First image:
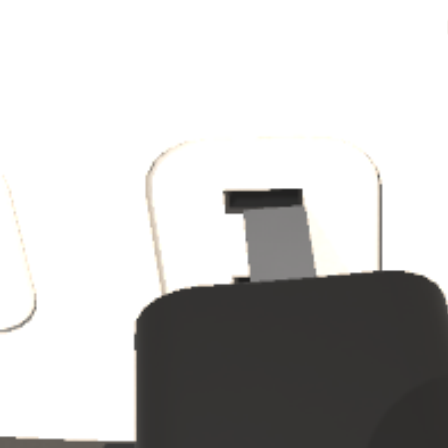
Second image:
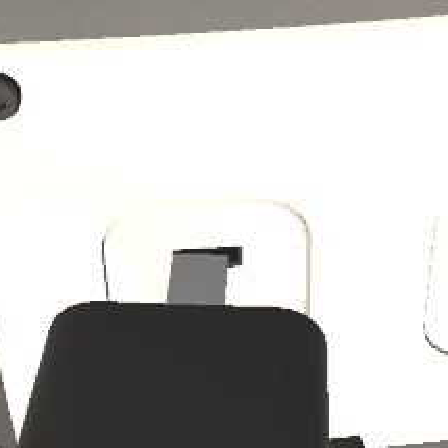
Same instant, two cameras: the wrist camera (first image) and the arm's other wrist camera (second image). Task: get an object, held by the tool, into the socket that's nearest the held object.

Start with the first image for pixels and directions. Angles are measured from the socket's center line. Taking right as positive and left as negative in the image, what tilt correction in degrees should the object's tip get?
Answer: 6.0°

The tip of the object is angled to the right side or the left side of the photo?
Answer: It is angled to the left side.

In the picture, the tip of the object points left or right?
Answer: left

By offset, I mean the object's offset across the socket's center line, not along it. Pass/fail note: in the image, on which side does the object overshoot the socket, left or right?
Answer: Right
